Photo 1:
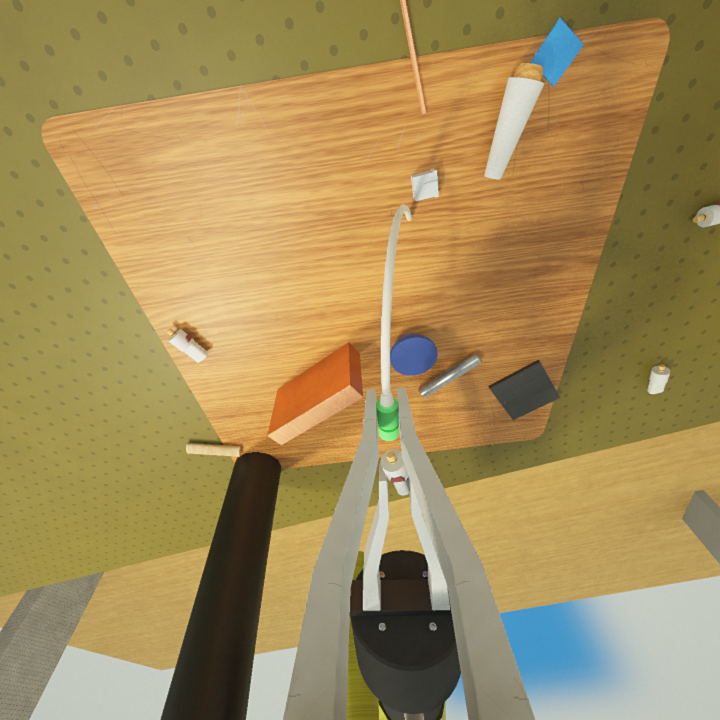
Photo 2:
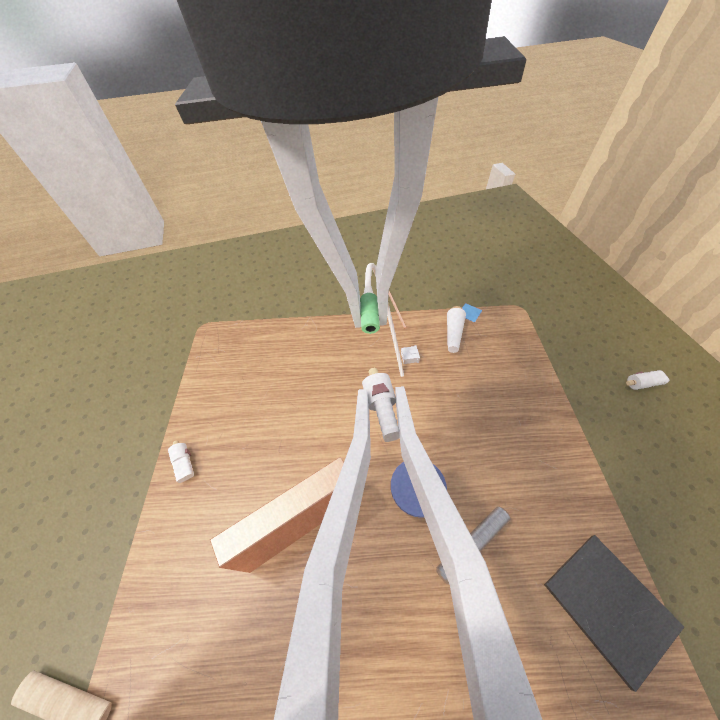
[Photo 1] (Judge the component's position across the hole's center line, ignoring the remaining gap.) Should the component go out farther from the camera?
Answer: No
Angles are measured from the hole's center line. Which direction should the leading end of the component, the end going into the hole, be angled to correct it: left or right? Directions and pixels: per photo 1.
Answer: right
